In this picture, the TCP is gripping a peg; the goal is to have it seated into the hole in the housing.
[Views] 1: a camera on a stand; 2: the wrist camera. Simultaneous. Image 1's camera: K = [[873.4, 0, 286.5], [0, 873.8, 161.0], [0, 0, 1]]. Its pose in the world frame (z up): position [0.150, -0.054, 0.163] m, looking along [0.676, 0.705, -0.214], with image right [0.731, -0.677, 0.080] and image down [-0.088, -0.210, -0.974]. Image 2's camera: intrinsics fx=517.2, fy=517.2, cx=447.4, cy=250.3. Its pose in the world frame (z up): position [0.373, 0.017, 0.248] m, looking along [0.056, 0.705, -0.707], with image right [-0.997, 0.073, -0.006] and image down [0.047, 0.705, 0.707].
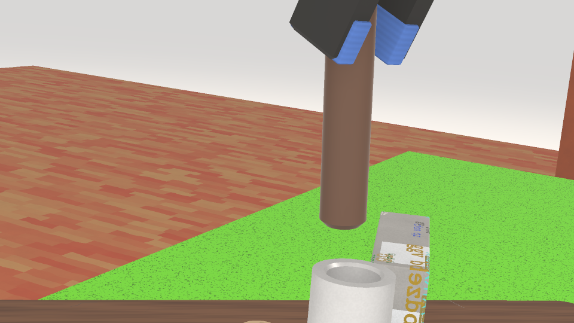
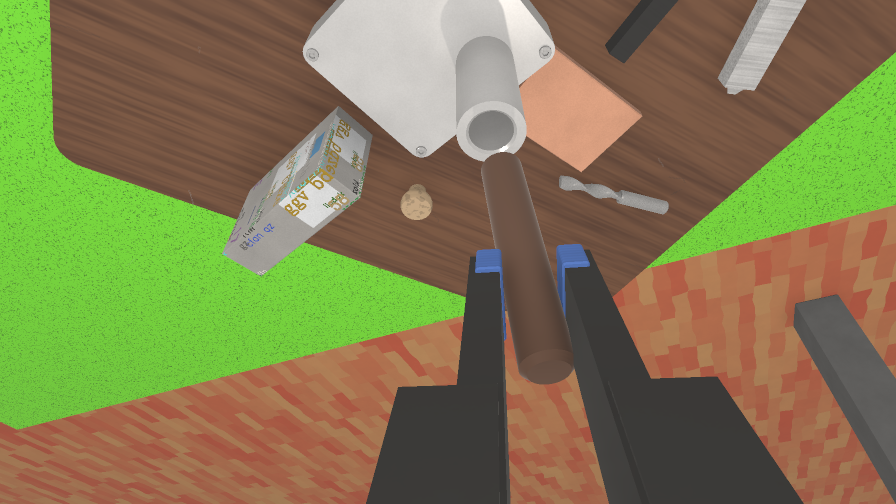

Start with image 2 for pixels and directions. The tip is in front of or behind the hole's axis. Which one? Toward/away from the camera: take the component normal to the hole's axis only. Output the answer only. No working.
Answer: behind
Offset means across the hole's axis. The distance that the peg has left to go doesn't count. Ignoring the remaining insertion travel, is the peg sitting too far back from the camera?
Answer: Yes.
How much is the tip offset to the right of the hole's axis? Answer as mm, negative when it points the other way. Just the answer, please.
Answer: +2.2
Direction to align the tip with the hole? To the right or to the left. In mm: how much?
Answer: 2.2 mm left
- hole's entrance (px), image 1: (353, 272)
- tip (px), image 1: (342, 223)
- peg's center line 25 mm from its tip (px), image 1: (345, 152)
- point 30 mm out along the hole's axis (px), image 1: (362, 187)
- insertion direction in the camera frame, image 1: [-0.08, 0.97, 0.21]
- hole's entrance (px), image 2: (491, 132)
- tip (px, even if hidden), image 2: (500, 166)
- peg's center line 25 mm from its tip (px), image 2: (510, 207)
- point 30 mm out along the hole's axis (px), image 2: (495, 177)
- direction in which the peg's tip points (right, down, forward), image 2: [-0.07, -0.70, 0.71]
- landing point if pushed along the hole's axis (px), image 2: (498, 142)
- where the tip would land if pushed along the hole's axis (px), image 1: (338, 269)
